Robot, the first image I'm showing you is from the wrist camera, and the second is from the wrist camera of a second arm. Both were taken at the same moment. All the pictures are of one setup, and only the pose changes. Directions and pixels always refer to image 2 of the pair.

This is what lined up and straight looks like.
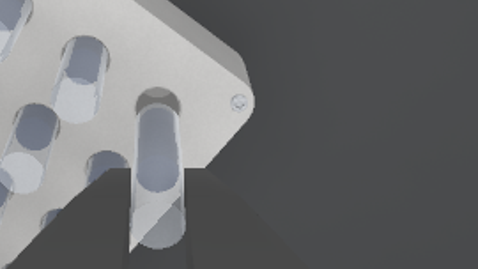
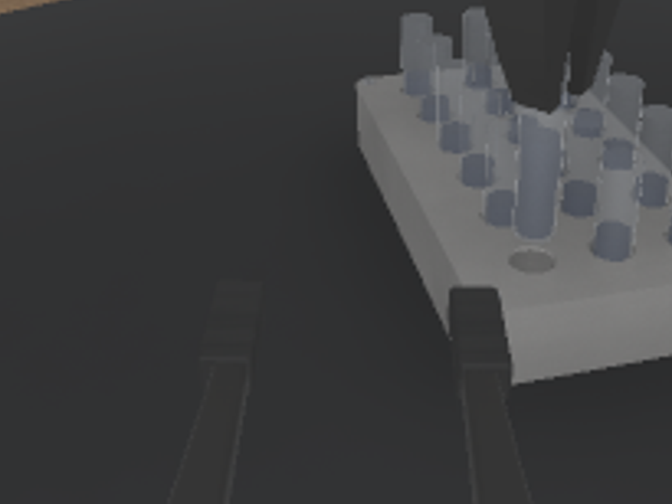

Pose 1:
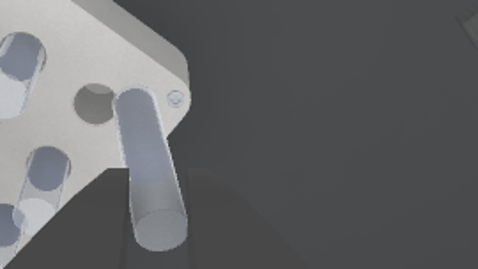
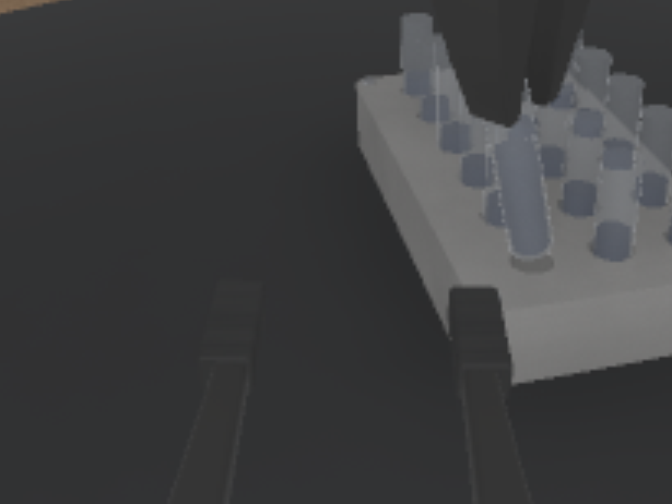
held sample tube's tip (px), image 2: (531, 247)
